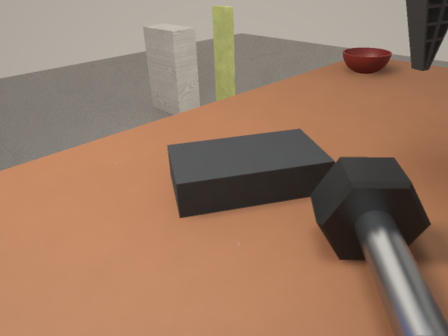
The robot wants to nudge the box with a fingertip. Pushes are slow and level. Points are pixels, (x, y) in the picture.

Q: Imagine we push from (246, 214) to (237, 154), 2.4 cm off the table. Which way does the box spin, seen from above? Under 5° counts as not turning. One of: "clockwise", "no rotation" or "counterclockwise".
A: clockwise
